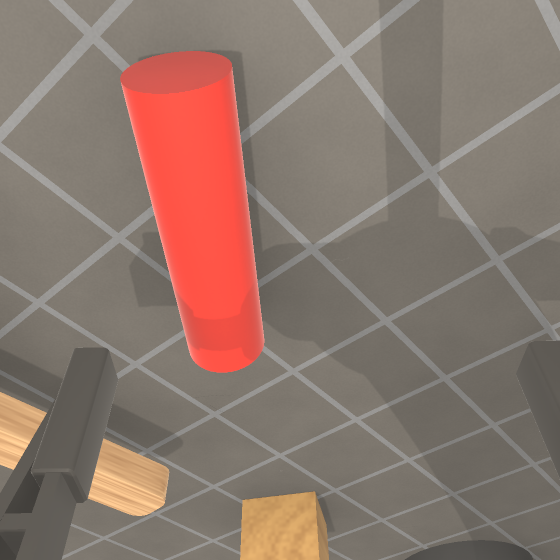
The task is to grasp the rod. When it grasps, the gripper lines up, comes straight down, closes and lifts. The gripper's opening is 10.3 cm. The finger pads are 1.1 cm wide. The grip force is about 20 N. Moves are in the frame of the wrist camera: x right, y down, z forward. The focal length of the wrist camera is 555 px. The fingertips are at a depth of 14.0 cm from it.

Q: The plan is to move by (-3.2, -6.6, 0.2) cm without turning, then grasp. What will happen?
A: It's held firmly, and lifts cleanly.

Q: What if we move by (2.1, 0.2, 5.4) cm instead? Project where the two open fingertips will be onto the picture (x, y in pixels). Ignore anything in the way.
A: (221, 347) and (514, 342)

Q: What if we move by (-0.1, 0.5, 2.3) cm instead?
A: (132, 370) and (483, 365)

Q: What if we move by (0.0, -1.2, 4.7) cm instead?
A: (156, 308) and (460, 304)
